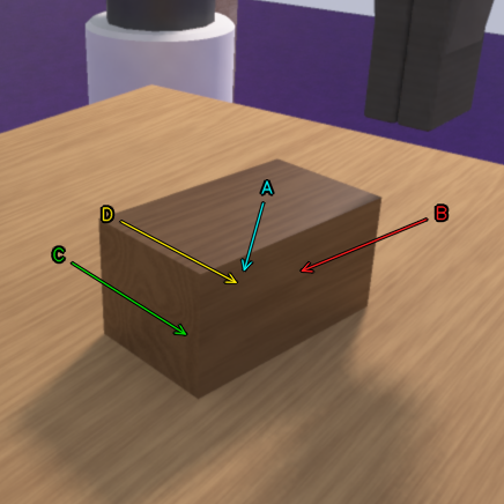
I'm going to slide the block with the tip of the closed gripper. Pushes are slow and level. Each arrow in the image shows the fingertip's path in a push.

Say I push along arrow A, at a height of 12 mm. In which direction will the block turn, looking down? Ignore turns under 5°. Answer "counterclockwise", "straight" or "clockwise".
clockwise
